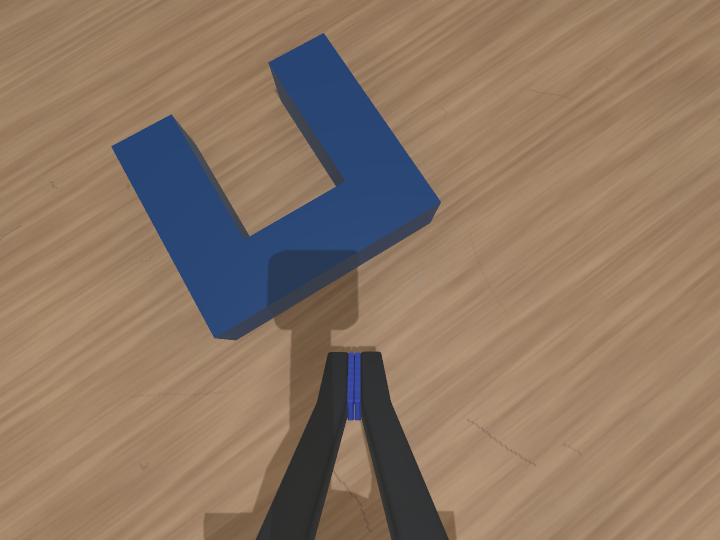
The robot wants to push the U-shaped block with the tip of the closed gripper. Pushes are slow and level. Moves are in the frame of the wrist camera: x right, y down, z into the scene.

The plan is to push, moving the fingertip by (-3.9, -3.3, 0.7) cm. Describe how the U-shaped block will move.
It slides, and turns clockwise by about 20° (seen from above).

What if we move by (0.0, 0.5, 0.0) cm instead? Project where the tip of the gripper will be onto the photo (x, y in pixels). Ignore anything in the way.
(354, 374)

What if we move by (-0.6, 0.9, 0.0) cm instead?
(339, 386)

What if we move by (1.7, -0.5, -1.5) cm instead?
(406, 356)
